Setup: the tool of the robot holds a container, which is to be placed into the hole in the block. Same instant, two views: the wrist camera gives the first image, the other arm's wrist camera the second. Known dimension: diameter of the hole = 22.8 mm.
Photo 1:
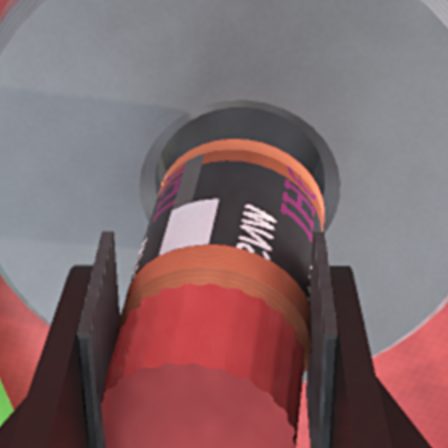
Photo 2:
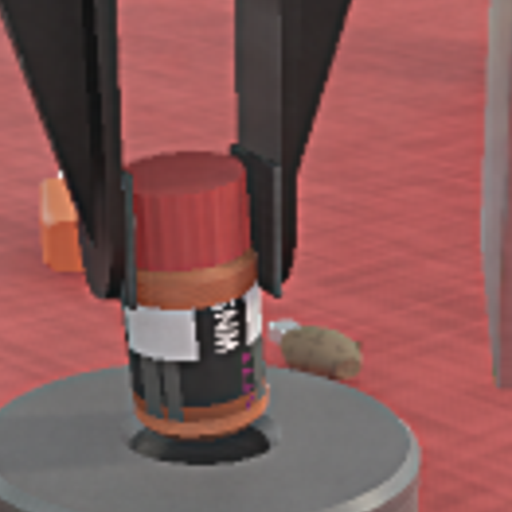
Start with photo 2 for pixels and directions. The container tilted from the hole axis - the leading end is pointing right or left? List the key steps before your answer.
Leading end at (202, 416)
30 mm back along its center line: (184, 244)
If it were straight, that would be at (203, 238)
The difference has a component of 18.1 px left
At about 6.45 px/mm, that's 18.1 / 6.45 = 2.8 mm
Its tail end leans asin(2.8 / 30) = 5° that way, so its leading end points right
=> Right
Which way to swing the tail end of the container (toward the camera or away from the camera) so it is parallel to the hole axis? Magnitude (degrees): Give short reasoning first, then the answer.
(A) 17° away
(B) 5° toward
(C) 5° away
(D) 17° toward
Leading end at (202, 416)
30 mm back along its center line: (184, 244)
If it were straight, that would be at (203, 238)
The difference has a component of 4.4 px toward the camera
At about 1.84 px/mm, that's 4.4 / 1.84 = 2.4 mm
Its tail end leans asin(2.4 / 30) = 5° that way, so its leading end points away from the camera
=> C
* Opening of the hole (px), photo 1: (239, 191)
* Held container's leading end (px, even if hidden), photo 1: (242, 202)
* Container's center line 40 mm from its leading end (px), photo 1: (196, 426)
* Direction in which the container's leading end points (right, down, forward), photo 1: [0.12, -0.64, 0.76]
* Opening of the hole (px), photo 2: (200, 432)
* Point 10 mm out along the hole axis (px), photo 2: (200, 375)
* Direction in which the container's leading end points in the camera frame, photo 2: [0.07, 0.87, 0.49]
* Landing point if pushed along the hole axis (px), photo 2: (202, 432)
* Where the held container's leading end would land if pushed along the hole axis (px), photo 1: (242, 191)
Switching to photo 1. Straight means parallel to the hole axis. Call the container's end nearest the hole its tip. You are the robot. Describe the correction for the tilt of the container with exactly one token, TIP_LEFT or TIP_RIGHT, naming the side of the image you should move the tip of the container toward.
TIP_LEFT
